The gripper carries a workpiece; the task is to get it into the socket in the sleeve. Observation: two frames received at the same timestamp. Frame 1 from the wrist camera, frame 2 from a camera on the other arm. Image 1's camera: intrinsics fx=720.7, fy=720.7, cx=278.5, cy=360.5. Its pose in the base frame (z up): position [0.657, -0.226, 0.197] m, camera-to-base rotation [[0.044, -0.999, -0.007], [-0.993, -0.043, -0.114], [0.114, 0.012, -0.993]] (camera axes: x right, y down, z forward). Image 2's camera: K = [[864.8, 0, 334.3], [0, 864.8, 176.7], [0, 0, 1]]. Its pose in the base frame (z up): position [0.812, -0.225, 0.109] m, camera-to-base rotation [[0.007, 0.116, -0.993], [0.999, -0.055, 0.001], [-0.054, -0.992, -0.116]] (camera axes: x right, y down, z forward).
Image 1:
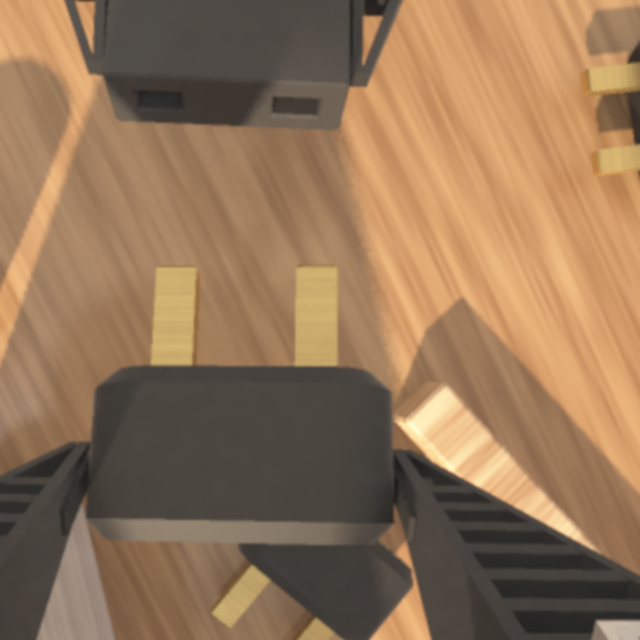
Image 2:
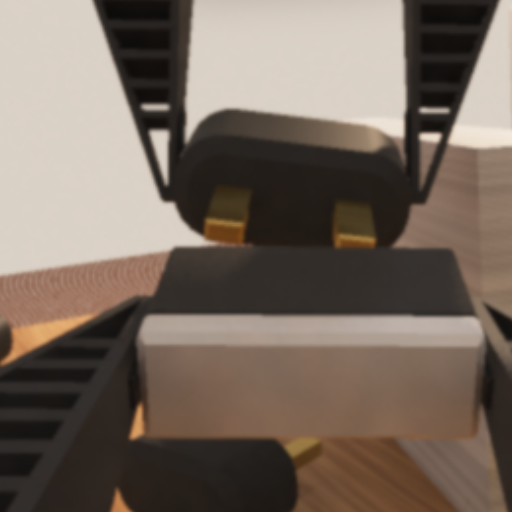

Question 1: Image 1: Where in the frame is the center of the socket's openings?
[227, 104]
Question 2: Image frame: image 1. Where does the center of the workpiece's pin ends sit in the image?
[247, 268]
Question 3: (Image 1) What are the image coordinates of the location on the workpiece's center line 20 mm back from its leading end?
[243, 392]
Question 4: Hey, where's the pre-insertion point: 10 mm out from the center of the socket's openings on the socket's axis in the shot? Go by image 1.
[225, 161]
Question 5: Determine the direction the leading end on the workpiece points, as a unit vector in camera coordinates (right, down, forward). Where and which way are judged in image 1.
[0.02, -0.98, 0.21]
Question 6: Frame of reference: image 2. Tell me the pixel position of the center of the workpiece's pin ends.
[289, 240]
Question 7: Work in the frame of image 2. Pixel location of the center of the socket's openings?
[312, 291]
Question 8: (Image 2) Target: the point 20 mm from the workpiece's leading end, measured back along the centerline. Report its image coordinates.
[292, 198]
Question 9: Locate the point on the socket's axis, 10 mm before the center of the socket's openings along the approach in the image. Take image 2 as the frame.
[313, 260]
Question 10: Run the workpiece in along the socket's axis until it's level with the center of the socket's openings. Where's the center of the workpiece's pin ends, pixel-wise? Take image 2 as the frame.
[284, 317]
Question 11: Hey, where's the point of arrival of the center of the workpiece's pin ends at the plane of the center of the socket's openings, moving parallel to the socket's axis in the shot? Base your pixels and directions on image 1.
[251, 119]
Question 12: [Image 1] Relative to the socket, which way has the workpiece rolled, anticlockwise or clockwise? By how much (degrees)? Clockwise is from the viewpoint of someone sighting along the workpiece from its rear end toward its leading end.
7 deg anticlockwise
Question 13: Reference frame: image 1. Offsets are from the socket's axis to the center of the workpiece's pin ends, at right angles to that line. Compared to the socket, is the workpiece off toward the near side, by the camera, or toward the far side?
Toward the far side, 3.9 mm.
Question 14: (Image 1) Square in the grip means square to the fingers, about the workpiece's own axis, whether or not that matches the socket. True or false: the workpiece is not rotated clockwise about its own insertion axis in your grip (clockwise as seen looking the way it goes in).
True
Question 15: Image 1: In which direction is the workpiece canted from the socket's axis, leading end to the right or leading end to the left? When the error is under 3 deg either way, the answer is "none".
none
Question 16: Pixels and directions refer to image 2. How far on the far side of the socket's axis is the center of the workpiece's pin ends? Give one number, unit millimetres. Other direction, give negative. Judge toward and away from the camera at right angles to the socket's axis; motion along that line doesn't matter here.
4.2
